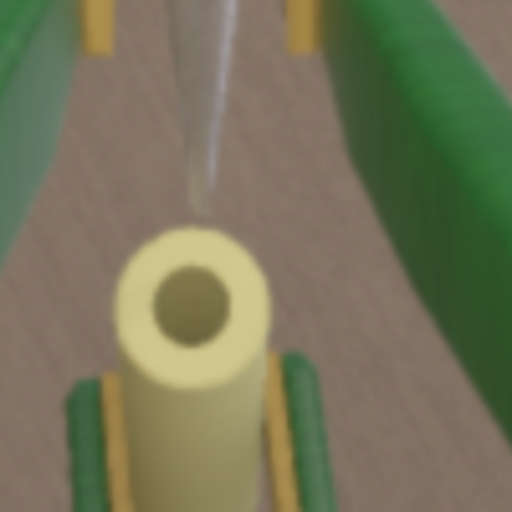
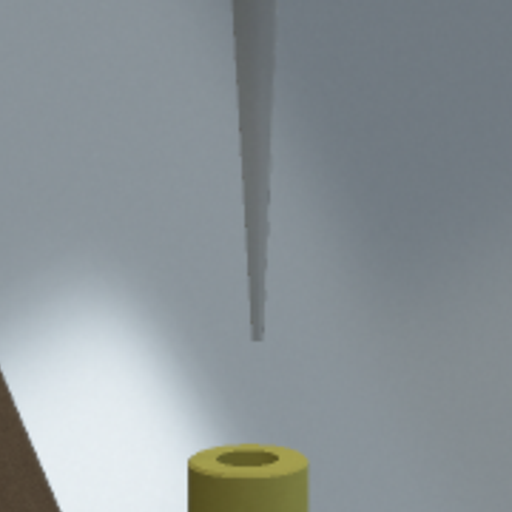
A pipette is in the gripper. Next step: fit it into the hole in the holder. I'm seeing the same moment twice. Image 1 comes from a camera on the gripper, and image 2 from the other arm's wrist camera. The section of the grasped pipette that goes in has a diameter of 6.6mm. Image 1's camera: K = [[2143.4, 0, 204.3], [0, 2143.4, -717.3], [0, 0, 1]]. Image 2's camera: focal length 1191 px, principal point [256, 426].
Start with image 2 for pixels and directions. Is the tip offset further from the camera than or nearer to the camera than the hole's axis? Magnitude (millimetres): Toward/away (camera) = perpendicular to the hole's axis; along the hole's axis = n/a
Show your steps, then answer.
Image 2: tip at [257, 339], hole at [247, 458]
Image 1: tip at [201, 209], hole at [191, 305]
Let g be the gap along the axis, d the offset away from image 2's camera, and s the offset to the right in image 2
s ≈ 1.3 mm
In image 2 it looks 13.6 mm out along the axis: 0.97 g + 0.26 d = 13.6
In image 1 it looks 7.5 mm out along the axis: 0.33 g + 0.94 d + 0.09 s = 7.5
Solving: g = 13.2 mm, d = 3.2 mm
Final answer: Further, 3.2 mm
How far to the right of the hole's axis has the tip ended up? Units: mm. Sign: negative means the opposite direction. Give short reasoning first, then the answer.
Tip at [257, 339], hole at [247, 458]
Gap along the axis ≈ 13.1 mm
Pushed straight in, it lands at [258, 450]
Its miss has a component of 10.9 px to the right
Scale that way ≈ 8.68 px/mm
Offset = 10.9 / 8.68 = 1.3 mm
Final answer: +1.3
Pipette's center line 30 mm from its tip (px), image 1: [200, 55]
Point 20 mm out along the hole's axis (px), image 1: [190, 219]
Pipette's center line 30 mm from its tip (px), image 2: [255, 64]
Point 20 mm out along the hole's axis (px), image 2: [246, 282]
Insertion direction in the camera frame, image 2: [0.01, 0.97, 0.23]
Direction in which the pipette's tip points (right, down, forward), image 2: [0.01, 0.97, 0.23]
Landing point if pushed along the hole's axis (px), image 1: [201, 266]
